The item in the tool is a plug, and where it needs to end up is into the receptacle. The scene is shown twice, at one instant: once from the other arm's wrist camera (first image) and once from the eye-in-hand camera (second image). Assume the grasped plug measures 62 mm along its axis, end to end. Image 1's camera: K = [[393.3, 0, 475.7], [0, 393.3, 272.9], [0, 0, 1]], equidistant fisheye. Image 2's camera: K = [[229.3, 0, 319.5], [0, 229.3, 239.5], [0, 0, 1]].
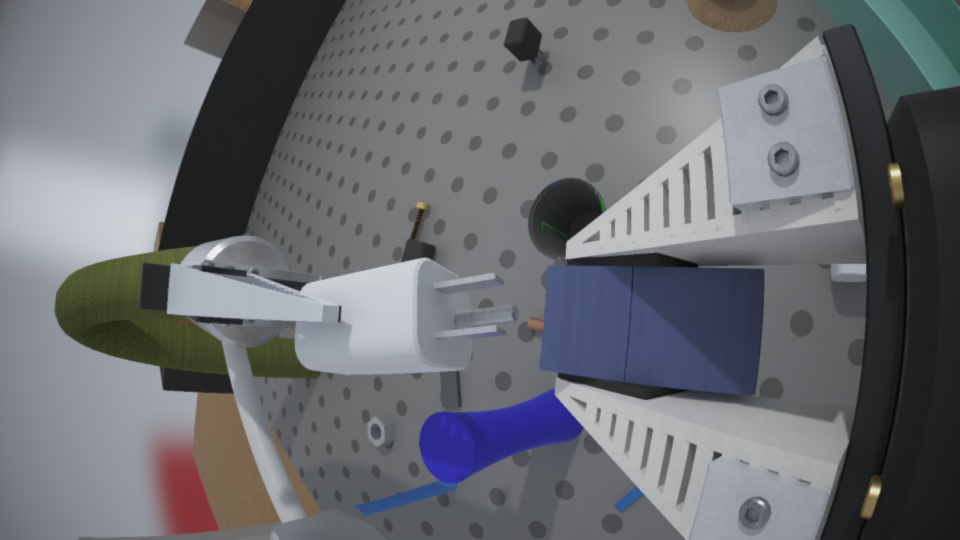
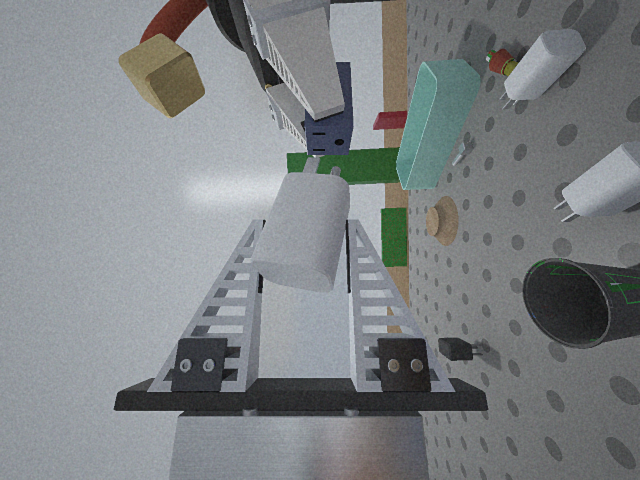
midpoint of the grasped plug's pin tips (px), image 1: (508, 308)
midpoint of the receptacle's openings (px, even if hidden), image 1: (566, 318)
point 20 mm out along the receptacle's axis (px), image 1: (496, 312)
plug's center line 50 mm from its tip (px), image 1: (356, 327)
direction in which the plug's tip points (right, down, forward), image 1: [0.91, -0.16, -0.39]
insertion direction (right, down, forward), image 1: [0.79, 0.02, -0.61]
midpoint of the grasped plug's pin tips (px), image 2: (325, 168)
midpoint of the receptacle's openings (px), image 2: (328, 142)
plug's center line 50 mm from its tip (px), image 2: (300, 252)
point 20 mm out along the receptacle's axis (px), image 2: (328, 174)
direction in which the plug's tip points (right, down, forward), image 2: [0.22, -0.85, 0.47]
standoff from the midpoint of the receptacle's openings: 15.4 mm
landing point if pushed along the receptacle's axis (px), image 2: (325, 143)
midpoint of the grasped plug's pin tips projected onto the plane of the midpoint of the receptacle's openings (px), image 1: (564, 312)

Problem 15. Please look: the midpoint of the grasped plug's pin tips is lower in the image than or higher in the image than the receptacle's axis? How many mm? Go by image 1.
higher, 1.2 mm

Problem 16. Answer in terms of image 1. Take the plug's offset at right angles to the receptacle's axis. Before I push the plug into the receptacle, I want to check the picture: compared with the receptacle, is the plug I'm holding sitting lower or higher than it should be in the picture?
higher

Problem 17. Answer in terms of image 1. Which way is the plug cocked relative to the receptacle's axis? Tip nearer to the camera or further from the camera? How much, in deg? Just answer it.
further, 13°

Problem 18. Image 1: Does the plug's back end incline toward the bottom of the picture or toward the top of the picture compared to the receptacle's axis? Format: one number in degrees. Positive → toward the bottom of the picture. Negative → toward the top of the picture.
12

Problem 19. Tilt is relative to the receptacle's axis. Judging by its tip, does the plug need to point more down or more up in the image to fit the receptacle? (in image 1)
down

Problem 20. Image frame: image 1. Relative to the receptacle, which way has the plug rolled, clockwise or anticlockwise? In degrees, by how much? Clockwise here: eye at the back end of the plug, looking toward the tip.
anticlockwise, 9°

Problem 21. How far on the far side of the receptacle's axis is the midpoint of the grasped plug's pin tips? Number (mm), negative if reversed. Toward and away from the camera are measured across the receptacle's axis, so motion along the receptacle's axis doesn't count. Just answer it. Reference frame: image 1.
-1.6

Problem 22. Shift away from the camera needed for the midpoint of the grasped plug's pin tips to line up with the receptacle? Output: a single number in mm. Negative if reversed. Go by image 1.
1.6
